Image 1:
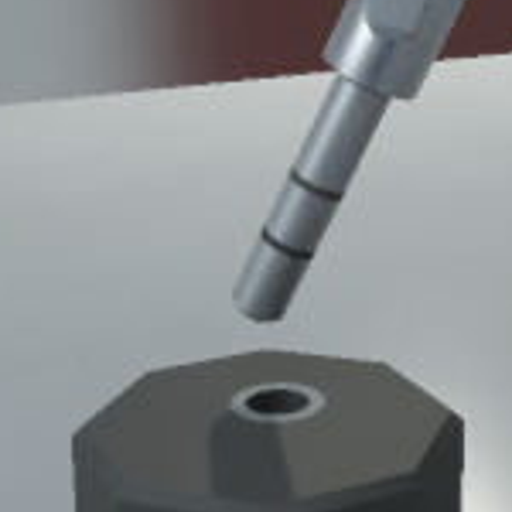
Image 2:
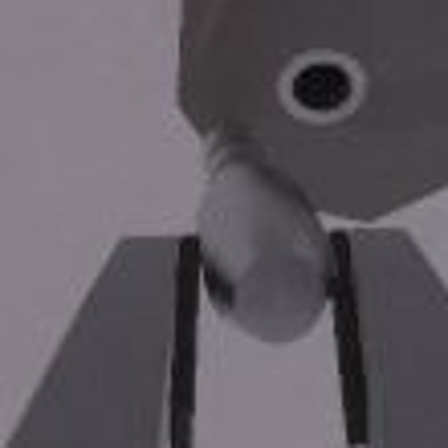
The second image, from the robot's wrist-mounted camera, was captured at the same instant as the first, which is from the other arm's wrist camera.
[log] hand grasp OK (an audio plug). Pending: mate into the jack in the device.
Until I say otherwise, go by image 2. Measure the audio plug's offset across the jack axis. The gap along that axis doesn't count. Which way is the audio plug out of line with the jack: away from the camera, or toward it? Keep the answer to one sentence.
It is out of line away from the camera.
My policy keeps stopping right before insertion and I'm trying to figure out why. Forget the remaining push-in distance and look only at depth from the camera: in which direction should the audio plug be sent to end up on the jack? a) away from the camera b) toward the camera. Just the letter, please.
b
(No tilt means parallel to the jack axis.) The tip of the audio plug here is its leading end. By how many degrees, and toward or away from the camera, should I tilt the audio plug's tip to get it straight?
26 degrees, toward the camera.
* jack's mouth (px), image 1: (277, 402)
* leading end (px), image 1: (254, 311)
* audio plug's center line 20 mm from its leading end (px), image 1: (329, 156)
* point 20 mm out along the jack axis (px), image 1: (273, 217)
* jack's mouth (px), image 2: (322, 86)
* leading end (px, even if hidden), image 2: (229, 149)
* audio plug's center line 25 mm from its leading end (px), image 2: (249, 209)
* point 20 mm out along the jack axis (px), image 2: (332, 208)
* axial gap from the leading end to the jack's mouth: 6.2 mm
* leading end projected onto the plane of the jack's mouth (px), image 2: (229, 113)
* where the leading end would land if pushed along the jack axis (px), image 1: (255, 364)
